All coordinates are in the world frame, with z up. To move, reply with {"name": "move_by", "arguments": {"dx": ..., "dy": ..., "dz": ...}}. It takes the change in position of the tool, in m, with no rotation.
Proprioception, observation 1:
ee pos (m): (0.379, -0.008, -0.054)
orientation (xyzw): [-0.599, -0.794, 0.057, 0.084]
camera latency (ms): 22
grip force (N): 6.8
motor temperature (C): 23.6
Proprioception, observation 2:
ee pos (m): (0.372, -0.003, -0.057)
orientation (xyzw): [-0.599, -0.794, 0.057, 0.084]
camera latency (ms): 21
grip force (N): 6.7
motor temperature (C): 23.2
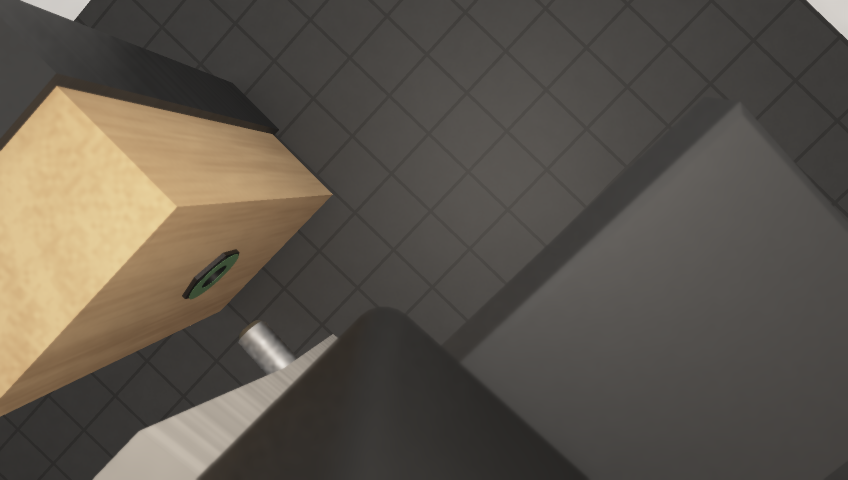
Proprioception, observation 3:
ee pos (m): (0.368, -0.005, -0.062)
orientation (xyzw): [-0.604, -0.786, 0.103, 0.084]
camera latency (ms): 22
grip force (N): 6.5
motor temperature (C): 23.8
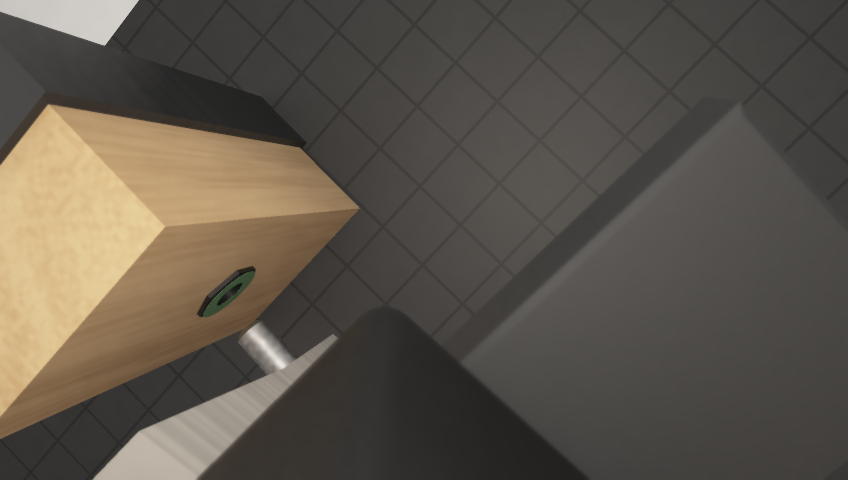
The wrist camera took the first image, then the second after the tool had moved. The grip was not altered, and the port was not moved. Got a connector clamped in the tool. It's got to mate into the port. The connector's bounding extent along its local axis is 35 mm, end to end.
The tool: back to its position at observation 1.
{"name": "move_by", "arguments": {"dx": 0.011, "dy": -0.003, "dz": 0.008}}
